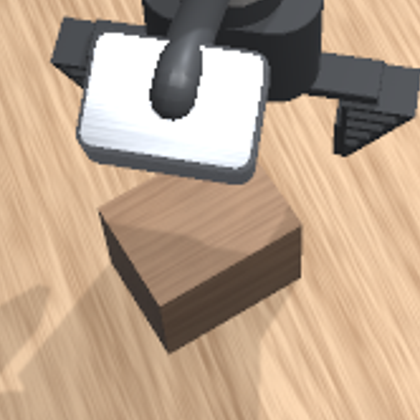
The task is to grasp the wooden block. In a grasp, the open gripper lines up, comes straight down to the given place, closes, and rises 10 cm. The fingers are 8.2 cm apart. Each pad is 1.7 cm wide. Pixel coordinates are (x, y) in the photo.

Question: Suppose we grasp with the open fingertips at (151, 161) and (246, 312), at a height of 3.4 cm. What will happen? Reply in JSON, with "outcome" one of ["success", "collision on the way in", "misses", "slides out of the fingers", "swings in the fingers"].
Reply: {"outcome": "success"}
